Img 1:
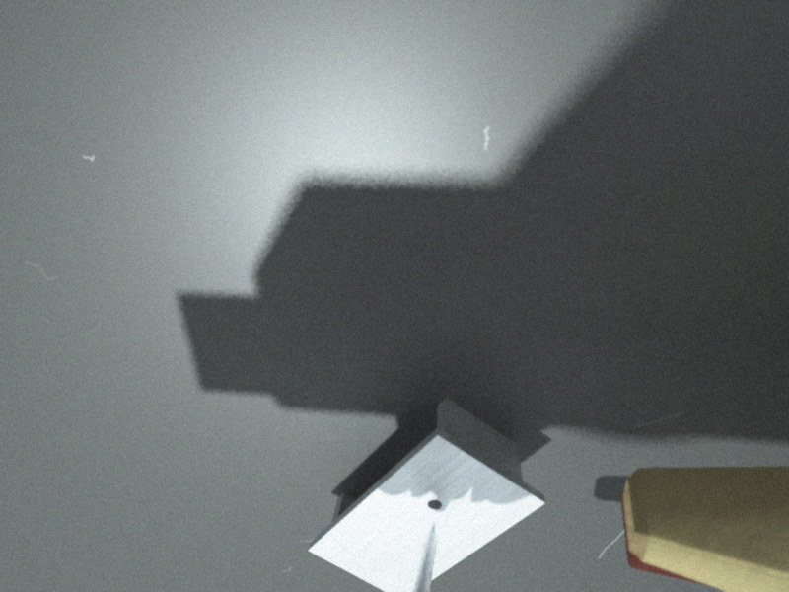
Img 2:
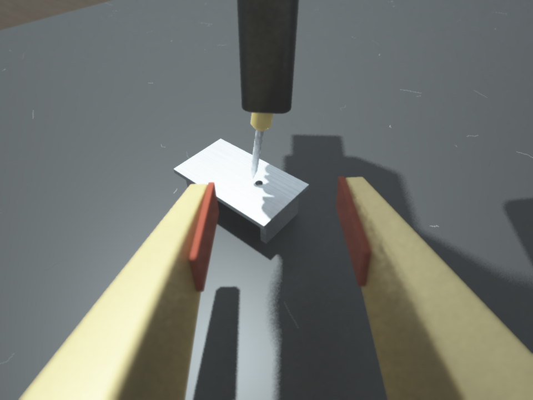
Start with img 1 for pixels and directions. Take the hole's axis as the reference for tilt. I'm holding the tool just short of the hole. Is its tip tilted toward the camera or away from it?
Away from the camera.
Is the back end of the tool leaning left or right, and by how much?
Left, 7°
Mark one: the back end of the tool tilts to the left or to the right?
left
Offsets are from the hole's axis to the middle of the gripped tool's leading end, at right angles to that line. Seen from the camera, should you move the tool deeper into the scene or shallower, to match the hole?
Shallower
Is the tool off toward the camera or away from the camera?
away from the camera
